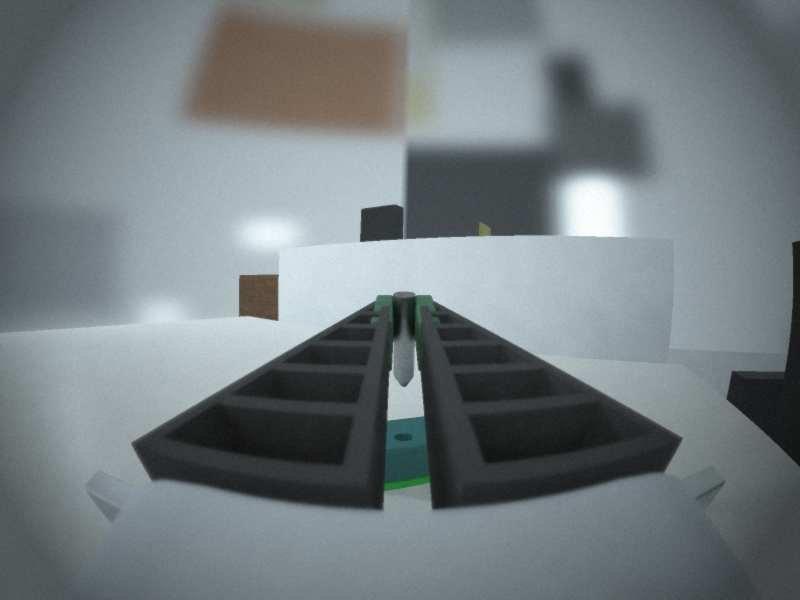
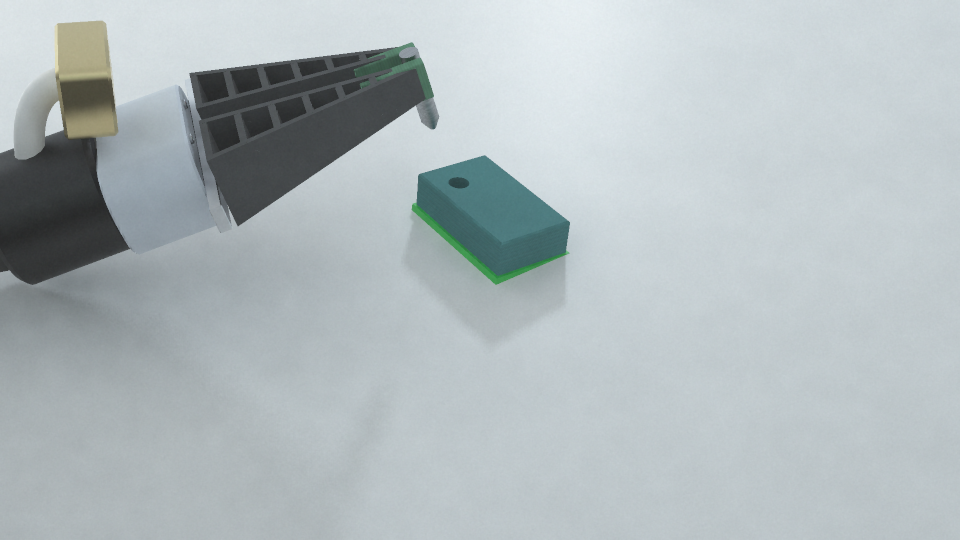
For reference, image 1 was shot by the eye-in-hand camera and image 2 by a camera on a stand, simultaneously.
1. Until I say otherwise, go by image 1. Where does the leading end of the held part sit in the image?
(403, 385)

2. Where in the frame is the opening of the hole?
(403, 437)

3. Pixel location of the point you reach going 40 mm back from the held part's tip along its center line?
(404, 305)

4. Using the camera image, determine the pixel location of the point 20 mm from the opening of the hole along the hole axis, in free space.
(403, 402)

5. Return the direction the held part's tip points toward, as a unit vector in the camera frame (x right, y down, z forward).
[0.00, 0.95, 0.30]

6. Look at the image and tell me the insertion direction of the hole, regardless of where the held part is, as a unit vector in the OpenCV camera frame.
[0.00, 1.00, -0.03]

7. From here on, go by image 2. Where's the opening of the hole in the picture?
(458, 182)

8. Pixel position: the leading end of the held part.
(433, 127)

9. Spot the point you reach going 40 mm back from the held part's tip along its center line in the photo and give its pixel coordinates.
(411, 60)

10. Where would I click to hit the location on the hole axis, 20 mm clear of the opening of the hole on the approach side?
(461, 149)

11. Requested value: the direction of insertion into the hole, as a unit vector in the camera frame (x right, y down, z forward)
[-0.08, 0.81, 0.58]

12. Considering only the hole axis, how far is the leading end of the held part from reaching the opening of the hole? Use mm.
33.5 mm

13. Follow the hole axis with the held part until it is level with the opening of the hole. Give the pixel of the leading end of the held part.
(429, 184)

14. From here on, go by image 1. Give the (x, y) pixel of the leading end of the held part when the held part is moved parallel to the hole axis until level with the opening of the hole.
(403, 449)

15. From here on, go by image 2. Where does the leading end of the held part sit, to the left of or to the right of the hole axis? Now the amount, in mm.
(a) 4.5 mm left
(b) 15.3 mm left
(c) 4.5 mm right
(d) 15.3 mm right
b

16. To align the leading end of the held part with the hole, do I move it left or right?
right

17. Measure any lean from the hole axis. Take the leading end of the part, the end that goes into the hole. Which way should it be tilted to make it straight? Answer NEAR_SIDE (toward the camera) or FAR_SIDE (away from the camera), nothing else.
NEAR_SIDE

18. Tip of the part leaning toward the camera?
No

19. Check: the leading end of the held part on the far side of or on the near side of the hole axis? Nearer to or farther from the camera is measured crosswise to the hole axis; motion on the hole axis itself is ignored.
near side

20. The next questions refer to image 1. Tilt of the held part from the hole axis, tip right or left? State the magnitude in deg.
0°

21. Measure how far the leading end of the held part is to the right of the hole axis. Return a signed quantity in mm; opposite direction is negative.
-0.1

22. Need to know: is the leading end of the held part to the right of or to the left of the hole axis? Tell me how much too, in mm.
left, 0.1 mm
